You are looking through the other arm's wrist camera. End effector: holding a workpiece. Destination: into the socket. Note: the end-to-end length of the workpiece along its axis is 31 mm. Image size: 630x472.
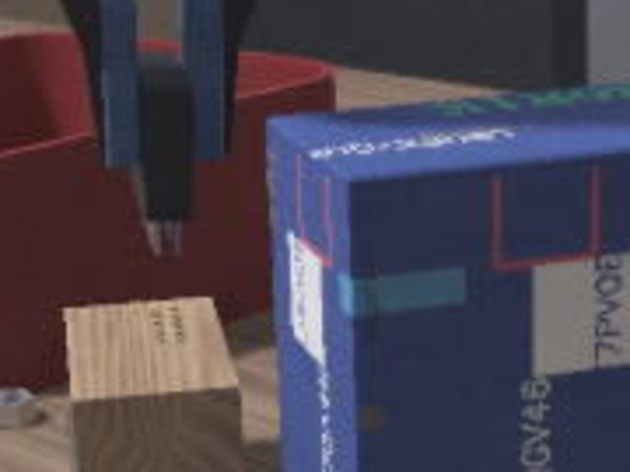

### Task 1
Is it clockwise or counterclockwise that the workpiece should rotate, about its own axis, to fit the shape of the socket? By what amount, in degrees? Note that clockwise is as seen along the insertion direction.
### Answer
clockwise, 3°

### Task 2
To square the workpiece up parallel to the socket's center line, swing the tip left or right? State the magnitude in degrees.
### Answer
right, 3°

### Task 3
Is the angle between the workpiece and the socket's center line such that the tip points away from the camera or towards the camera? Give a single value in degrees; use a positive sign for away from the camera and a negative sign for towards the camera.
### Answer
6

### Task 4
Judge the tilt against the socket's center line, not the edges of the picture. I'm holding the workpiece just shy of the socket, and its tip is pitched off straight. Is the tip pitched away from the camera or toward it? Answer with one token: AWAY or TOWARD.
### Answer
AWAY

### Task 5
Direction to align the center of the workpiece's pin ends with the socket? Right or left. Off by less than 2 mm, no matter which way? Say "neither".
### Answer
neither
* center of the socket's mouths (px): [168, 324]
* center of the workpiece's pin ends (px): [160, 235]
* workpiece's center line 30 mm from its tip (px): [159, 71]
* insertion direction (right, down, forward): [0.03, 0.96, 0.29]
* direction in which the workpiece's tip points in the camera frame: [-0.03, 0.92, 0.39]
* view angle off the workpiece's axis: 68°
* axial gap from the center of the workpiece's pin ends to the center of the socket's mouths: 16.9 mm
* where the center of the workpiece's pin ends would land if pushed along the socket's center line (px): [166, 326]
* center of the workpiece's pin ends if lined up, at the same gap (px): [162, 234]
